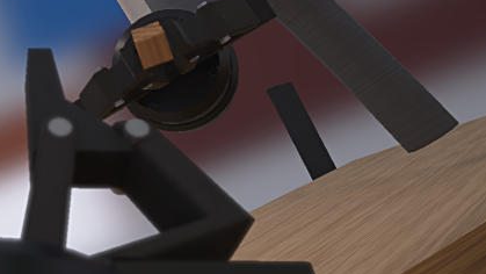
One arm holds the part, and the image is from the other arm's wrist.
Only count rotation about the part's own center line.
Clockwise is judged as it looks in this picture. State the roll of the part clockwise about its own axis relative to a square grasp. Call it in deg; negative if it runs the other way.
13

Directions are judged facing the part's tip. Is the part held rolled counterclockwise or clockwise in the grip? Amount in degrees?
13° clockwise

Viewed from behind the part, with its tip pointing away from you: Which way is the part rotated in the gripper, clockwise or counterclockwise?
counterclockwise

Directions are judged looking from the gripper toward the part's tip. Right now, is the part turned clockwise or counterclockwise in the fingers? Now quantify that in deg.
13° counterclockwise
